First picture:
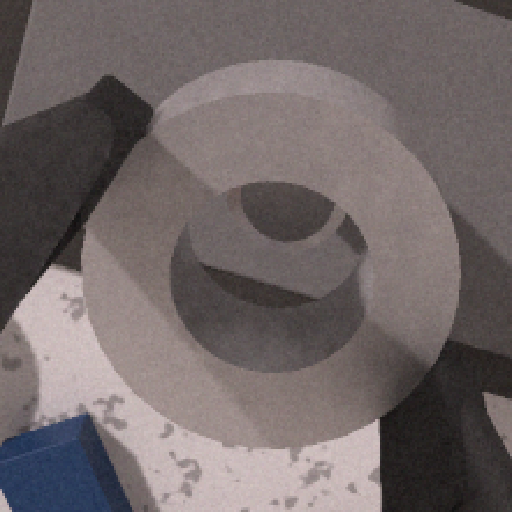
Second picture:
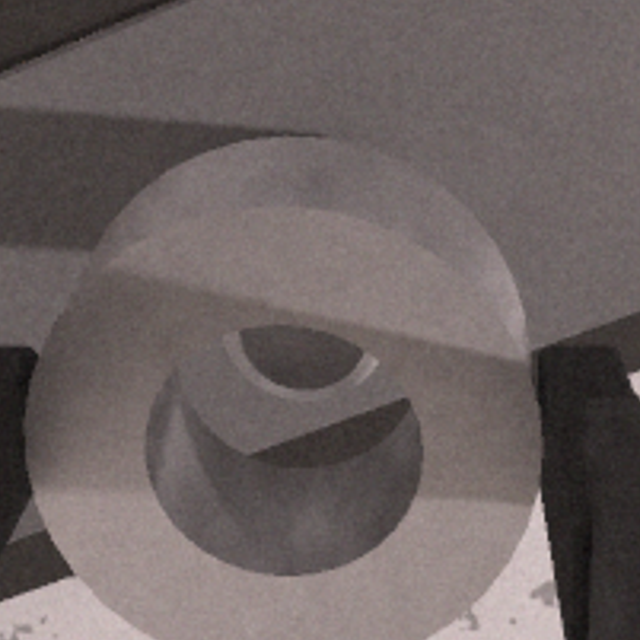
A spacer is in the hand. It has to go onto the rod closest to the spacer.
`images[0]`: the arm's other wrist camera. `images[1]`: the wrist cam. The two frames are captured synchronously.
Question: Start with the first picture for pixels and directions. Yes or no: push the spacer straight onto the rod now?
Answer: Yes. It's lined up and straight, so guide it straight on.
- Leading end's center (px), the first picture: (278, 224)
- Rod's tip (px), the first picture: (288, 196)
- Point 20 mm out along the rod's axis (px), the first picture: (283, 244)
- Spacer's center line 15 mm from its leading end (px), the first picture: (273, 264)
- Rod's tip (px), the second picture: (303, 330)
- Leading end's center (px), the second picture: (299, 358)
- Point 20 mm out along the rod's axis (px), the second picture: (289, 417)
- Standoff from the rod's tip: 9.8 mm
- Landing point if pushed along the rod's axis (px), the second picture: (306, 319)
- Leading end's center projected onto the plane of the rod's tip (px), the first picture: (280, 202)
